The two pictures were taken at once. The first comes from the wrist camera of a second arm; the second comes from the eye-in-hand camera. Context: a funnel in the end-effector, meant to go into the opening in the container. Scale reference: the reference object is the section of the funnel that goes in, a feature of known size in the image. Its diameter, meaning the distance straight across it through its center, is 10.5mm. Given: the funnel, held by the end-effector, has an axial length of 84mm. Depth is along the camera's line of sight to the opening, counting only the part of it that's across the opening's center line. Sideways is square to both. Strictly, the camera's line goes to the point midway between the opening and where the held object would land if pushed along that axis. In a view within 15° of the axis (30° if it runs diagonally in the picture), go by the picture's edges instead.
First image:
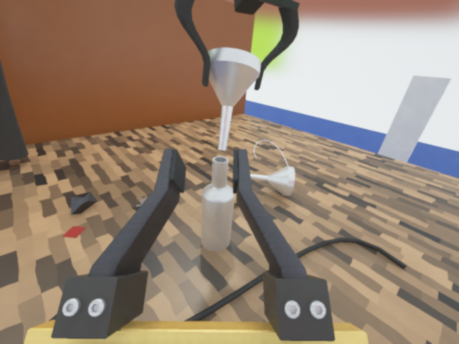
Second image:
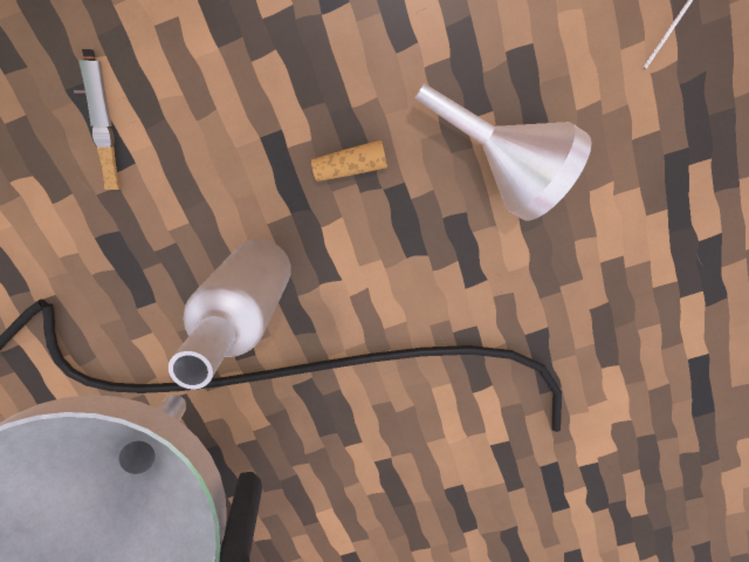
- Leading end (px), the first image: (222, 150)
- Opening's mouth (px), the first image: (220, 159)
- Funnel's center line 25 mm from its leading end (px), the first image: (225, 124)
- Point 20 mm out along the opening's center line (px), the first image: (221, 141)
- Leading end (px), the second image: (173, 406)
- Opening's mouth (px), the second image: (190, 370)
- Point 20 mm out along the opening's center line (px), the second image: (168, 402)
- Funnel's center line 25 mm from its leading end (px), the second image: (154, 433)
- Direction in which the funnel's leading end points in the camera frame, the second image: [-0.21, -0.03, 0.98]
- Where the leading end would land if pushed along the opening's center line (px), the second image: (188, 384)
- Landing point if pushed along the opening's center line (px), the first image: (221, 162)
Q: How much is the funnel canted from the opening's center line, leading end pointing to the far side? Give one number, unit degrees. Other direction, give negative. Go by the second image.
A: 21
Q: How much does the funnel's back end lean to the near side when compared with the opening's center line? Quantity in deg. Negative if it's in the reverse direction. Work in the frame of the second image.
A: 21
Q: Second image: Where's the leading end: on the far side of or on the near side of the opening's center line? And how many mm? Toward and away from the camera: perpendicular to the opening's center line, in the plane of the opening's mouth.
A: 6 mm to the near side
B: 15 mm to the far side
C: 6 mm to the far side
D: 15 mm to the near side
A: C
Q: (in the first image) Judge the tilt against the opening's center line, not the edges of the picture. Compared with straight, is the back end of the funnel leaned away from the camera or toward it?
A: Away from the camera
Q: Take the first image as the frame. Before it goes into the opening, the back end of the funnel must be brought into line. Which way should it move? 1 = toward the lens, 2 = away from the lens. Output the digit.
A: 1
